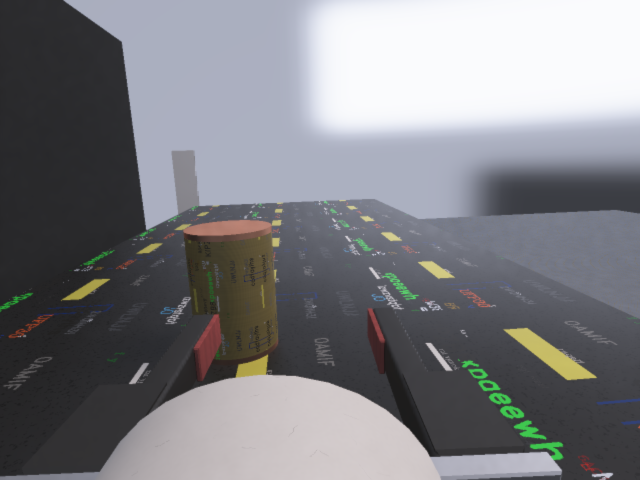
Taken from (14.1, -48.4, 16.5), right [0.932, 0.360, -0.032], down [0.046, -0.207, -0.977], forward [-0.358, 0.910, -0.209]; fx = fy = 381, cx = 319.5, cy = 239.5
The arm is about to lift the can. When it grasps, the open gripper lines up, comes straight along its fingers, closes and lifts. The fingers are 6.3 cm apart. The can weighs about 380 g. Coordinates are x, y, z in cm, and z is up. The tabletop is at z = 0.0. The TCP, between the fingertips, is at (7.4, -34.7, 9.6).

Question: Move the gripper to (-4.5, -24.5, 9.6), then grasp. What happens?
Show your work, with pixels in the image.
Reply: Open fingertips: (170, 254) and (250, 251)
Their height above the table: 9.6 cm
Way in: clear.
The fingers overlap it by 0.2 cm from their tips.
They meet a corner or a slope.
That's too steep for friction to hold.
Answer: It slips out as the fingers close.
